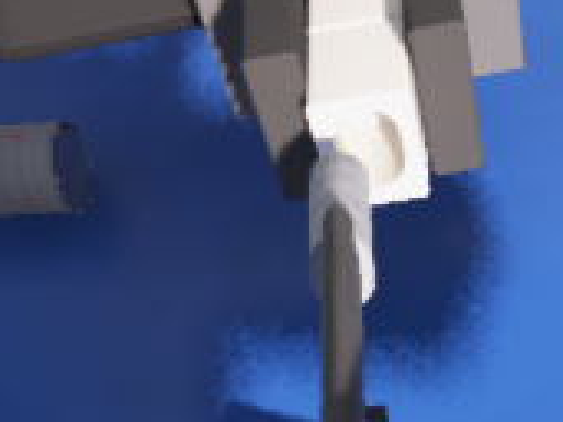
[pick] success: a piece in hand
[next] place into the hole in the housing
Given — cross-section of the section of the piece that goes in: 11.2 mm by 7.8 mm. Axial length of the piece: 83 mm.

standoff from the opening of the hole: 8 mm
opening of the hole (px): (370, 152)
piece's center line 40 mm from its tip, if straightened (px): (343, 416)
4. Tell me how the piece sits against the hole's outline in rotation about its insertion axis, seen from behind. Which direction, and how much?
Clockwise, 9 degrees
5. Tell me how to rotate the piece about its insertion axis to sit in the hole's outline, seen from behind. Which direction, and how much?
Counterclockwise, 9 degrees
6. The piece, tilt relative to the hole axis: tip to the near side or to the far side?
far side
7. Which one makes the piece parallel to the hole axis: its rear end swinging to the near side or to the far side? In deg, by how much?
far side, 4°
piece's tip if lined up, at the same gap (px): (371, 188)
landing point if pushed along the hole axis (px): (340, 150)
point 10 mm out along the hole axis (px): (372, 199)
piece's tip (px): (340, 186)
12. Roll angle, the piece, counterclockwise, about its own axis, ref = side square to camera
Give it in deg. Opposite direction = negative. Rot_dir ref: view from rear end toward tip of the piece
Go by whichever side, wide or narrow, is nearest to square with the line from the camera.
+4
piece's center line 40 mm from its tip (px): (343, 399)
